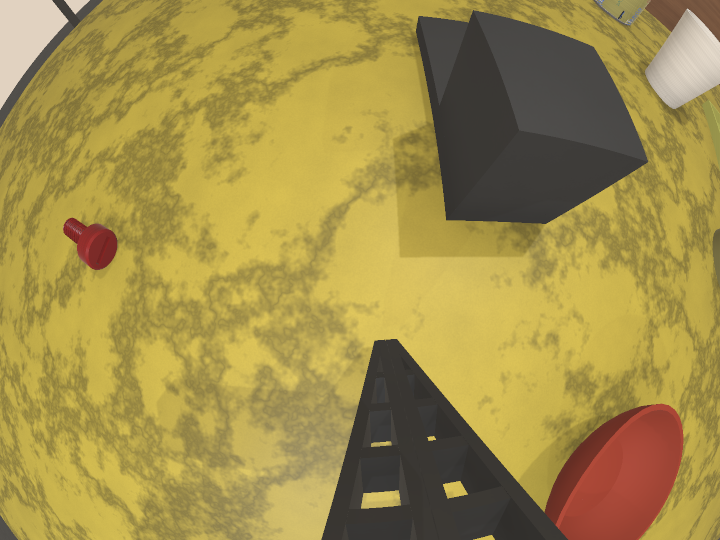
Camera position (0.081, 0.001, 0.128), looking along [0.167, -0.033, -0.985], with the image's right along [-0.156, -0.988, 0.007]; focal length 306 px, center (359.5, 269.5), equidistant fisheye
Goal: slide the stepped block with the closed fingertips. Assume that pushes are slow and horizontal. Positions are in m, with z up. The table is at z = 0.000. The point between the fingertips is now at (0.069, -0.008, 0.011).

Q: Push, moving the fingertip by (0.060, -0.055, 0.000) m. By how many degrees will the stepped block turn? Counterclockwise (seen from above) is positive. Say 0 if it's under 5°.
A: 0

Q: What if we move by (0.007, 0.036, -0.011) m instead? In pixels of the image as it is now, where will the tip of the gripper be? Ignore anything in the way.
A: (295, 341)

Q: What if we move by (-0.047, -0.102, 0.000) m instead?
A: (600, 392)
